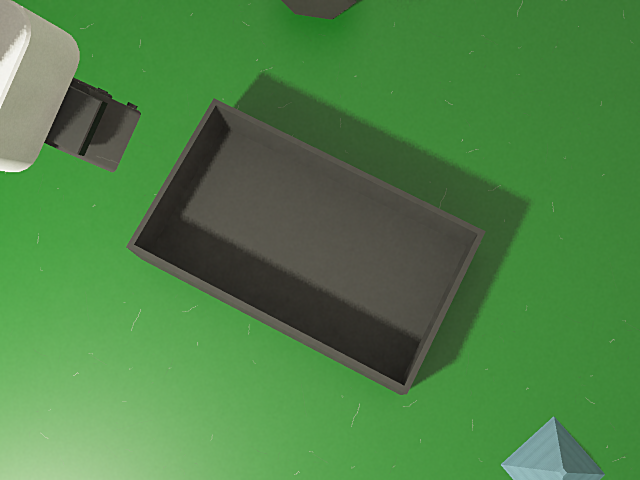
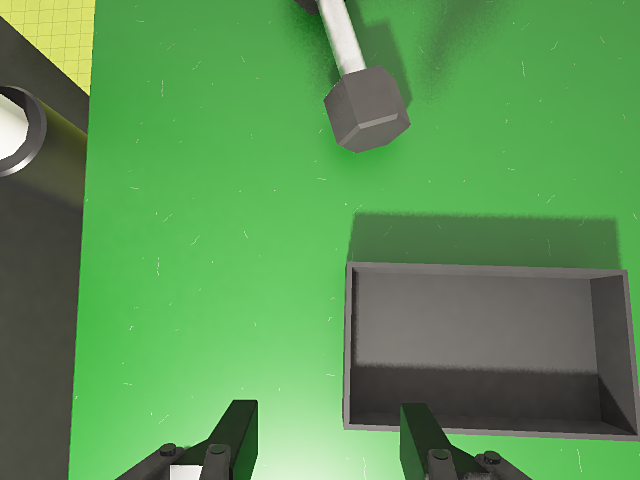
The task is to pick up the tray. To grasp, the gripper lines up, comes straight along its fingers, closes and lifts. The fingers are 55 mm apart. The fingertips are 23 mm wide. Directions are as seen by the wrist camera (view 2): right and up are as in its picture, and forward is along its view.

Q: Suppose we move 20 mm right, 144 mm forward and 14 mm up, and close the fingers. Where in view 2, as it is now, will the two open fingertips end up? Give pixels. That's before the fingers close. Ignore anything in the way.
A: [313, 320] and [388, 321]

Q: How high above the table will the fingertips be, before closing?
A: 53 mm

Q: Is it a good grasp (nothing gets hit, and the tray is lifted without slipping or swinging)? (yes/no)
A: no

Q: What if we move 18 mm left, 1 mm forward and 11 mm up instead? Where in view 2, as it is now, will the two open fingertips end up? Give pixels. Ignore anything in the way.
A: [211, 397] and [352, 400]

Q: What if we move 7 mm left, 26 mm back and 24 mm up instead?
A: [225, 389] and [394, 392]

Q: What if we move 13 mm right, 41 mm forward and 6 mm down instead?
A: [296, 402] and [409, 404]

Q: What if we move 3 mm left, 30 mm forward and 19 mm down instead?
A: [260, 440] and [380, 443]
